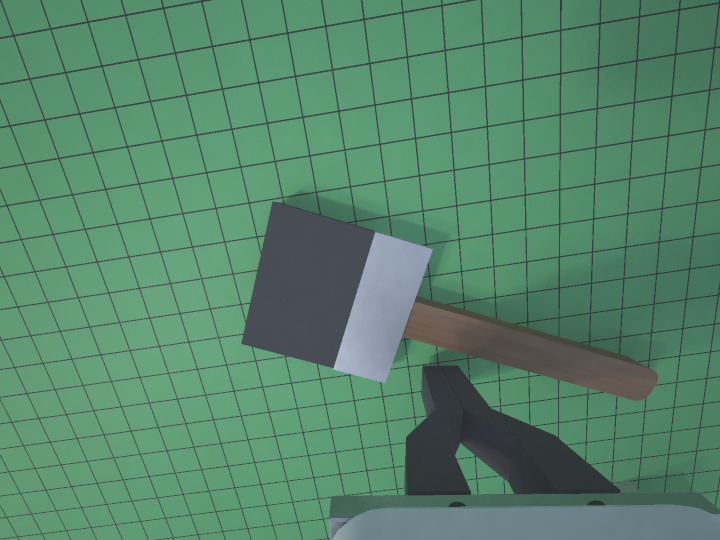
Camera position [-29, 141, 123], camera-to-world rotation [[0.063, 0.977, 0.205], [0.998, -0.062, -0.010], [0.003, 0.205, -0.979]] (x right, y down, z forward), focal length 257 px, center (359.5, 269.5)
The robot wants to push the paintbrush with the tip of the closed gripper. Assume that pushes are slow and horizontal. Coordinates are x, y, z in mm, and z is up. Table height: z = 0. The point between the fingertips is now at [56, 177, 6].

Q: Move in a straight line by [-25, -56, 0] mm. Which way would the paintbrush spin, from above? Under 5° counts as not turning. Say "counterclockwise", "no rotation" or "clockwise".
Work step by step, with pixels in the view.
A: The push goes from [439, 380] to [324, 341].
In the view, it goes mostly left.
The center of mass is at [404, 314].
The push's line passes below the center of mass.
Pushing left, below the center of mass, turns it clockwise.
Answer: clockwise
